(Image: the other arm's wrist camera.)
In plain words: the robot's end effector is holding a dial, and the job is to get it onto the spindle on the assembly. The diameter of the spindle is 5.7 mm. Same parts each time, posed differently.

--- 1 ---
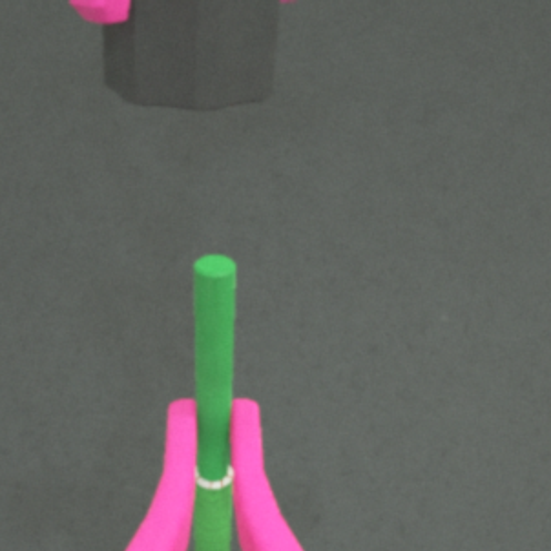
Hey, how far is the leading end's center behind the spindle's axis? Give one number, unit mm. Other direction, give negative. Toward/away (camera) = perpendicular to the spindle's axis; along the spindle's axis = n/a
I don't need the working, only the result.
-1.8
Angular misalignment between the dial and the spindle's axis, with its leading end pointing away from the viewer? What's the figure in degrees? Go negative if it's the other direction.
0.8
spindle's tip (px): (214, 263)
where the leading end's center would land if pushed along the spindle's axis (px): (192, 270)

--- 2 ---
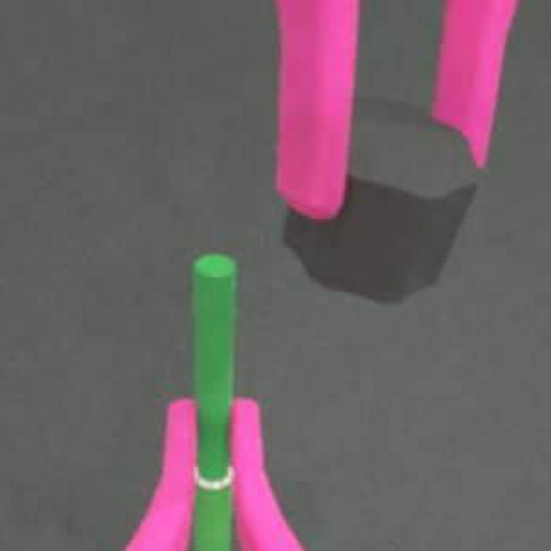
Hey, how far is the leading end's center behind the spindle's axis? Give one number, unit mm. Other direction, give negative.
-7.1
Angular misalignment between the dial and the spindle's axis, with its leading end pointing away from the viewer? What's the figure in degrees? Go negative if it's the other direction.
12.2
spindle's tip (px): (214, 263)
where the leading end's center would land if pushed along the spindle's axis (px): (354, 303)

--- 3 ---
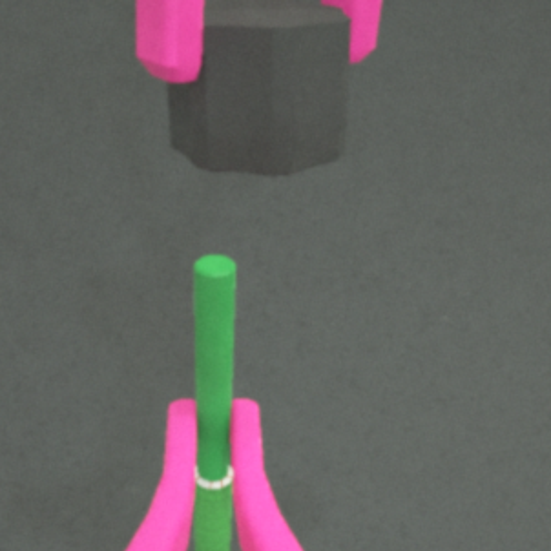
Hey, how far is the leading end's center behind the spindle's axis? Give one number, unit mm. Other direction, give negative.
-6.7
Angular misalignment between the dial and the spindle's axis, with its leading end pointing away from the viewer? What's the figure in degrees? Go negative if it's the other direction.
-0.3
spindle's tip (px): (214, 263)
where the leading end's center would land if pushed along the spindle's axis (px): (252, 291)

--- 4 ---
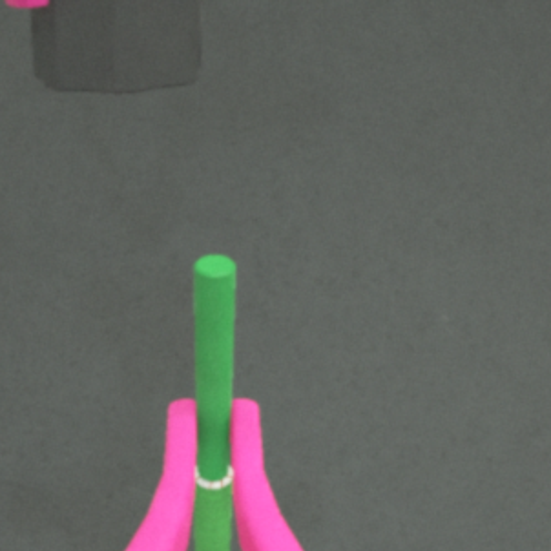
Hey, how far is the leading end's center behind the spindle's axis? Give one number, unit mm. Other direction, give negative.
-0.5
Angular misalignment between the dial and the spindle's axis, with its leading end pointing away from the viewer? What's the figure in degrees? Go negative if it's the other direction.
-1.9
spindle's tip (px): (214, 263)
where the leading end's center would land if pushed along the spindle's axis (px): (130, 269)

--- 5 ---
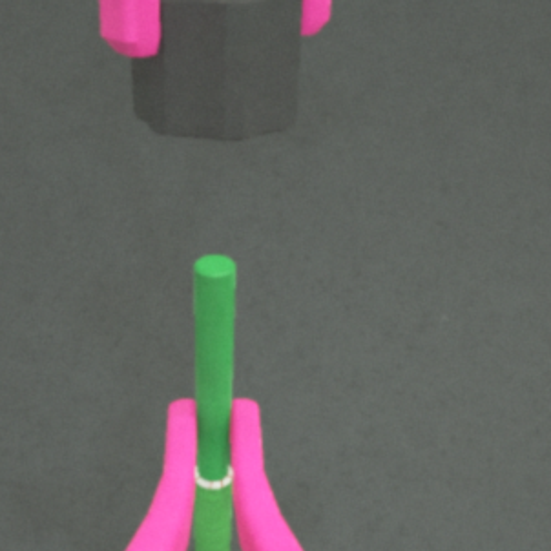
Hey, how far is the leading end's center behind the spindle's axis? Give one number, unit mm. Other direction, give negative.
0.0
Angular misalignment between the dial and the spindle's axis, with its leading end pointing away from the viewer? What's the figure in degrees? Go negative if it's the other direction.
0.0
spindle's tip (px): (214, 263)
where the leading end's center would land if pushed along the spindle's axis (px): (214, 263)

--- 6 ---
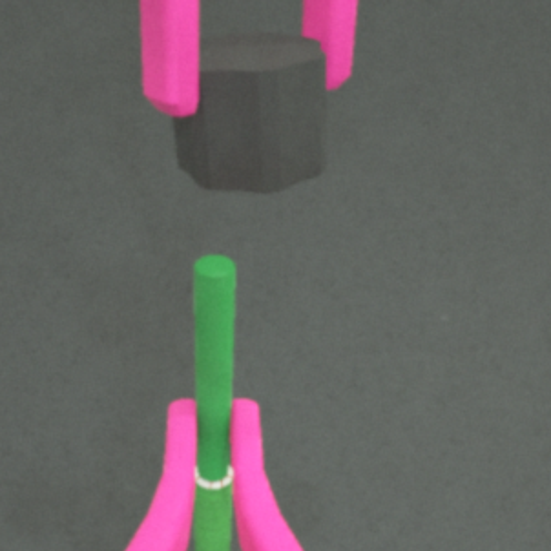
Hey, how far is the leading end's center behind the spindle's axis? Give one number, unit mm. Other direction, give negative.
4.7
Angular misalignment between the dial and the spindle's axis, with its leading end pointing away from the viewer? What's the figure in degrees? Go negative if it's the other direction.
2.1
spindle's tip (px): (214, 263)
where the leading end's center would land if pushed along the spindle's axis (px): (250, 248)

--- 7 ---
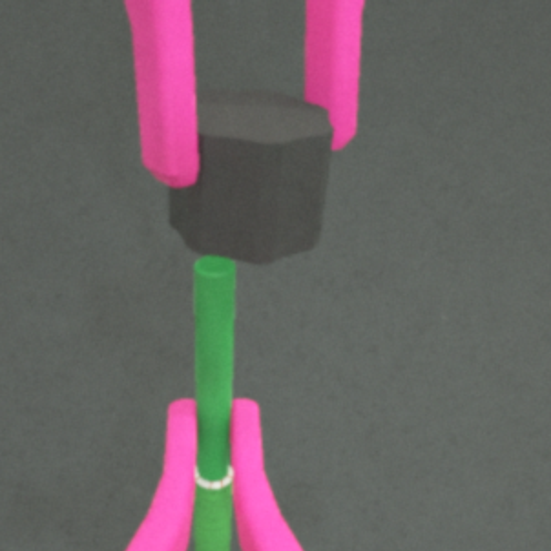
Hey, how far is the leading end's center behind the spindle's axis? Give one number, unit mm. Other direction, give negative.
-1.5
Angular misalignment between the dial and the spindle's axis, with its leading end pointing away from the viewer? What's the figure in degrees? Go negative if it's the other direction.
1.2
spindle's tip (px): (214, 263)
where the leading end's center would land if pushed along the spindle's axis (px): (243, 270)

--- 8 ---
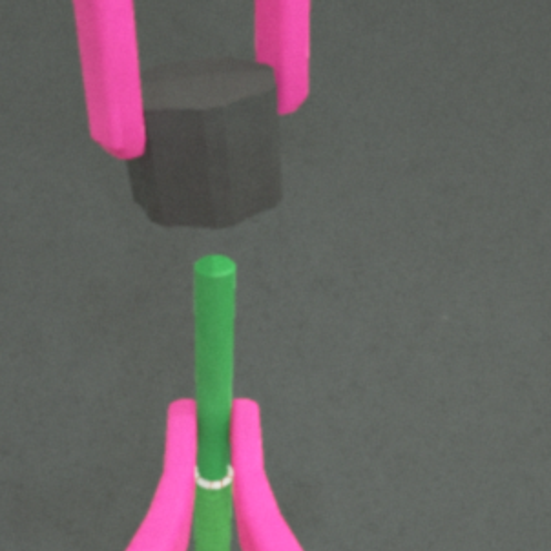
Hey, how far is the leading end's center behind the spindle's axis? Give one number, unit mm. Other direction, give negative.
1.3
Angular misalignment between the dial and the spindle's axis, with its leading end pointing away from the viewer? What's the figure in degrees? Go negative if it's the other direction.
3.7
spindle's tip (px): (214, 263)
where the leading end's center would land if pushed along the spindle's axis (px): (209, 259)
